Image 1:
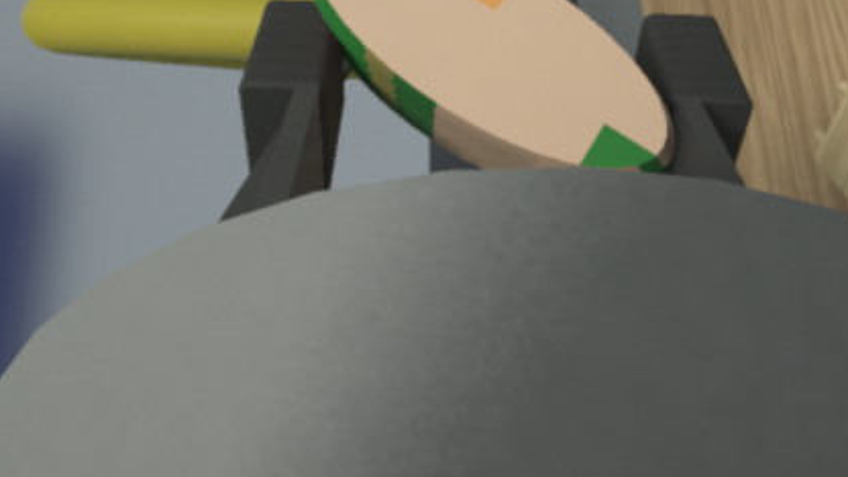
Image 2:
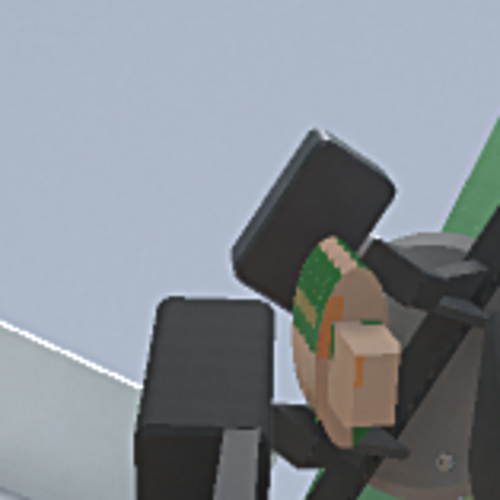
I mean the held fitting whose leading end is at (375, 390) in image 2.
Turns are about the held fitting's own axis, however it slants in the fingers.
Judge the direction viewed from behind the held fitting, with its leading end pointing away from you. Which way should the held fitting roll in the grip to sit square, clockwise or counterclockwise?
counterclockwise
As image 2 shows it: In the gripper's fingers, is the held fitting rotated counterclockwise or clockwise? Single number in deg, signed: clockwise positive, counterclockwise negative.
-30
